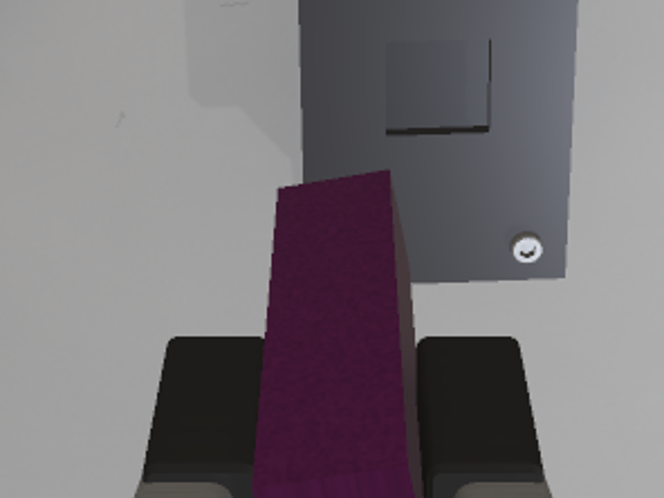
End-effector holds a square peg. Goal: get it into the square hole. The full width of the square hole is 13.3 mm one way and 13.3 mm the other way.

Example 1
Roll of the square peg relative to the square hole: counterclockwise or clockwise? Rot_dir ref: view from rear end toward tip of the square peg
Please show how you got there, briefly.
Across its tip, its midline runs from [289, 236] to [399, 217]
Matched to the square hole, that would run from [287, 227] to [400, 226]
So it's rolled about 10° counterclockwise
Final answer: Counterclockwise
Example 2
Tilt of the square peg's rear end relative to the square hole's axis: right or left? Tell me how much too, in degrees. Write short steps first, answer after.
Tip at [344, 226]
30 mm back along its center line: [344, 414]
If it were straight, that would be at [358, 414]
The difference has a component of 13.7 px left
At about 10.93 px/mm, that's 13.7 / 10.93 = 1.3 mm
Its rear end leans asin(1.3 / 30) = 2° that way, so its tip points right
Final answer: Left, 2 degrees
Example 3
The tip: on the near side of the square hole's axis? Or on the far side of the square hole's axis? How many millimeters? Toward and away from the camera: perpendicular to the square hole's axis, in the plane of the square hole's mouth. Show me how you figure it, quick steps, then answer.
Tip at [344, 226], square hole at [438, 88]
Gap along the axis ≈ 21.5 mm
Pushed straight in, it lands at [337, 131]
Its miss has a component of 27.4 px to the far side
Scale that way ≈ 6.96 px/mm
Offset = 27.4 / 6.96 = 3.9 mm
Final answer: Far side, 3.9 mm
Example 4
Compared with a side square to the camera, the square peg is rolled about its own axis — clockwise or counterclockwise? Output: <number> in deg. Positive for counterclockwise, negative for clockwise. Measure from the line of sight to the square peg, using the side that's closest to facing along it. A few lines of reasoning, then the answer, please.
Across its tip, its midline runs from [289, 236] to [399, 217]
Square to the camera, that would run from [287, 227] to [400, 226]
So it's rolled about 11° counterclockwise
Final answer: 11
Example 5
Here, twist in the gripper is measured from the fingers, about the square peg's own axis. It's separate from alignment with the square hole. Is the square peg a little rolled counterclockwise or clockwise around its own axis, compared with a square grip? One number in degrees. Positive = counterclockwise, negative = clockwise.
11
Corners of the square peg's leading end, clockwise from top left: [277, 187], [389, 169], [409, 265], [300, 283]
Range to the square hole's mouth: 17.2 cm
